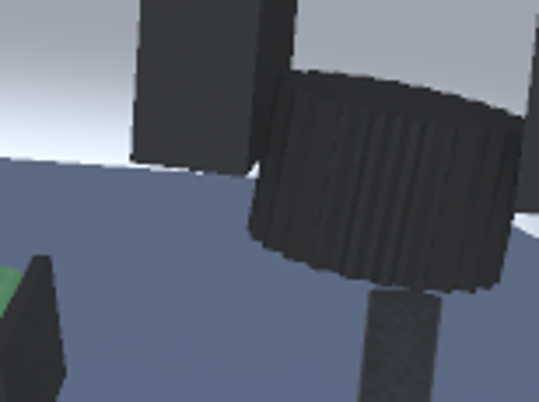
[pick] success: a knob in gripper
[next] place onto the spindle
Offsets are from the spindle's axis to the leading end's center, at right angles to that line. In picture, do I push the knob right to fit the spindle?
Yes
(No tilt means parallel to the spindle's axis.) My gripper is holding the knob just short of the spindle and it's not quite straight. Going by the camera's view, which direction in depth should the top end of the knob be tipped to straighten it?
Away from the camera
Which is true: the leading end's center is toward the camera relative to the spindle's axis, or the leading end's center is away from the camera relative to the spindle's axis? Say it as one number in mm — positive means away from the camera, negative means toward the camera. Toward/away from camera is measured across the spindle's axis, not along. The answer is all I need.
+1.2
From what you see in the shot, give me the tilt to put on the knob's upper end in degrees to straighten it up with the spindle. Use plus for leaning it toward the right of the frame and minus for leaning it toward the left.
-6°
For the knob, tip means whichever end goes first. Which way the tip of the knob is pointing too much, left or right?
It points too much to the left.
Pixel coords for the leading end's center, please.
(373, 253)
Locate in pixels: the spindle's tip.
(405, 295)
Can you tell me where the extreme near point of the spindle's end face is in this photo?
(405, 302)
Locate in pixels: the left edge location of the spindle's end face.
(368, 291)
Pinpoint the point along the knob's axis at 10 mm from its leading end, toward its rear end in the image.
(395, 147)
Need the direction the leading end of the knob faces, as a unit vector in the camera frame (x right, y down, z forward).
[-0.19, 0.96, 0.18]
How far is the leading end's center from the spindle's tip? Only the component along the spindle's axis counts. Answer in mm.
3.4 mm
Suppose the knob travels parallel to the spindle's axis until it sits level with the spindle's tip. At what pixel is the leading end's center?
(369, 289)
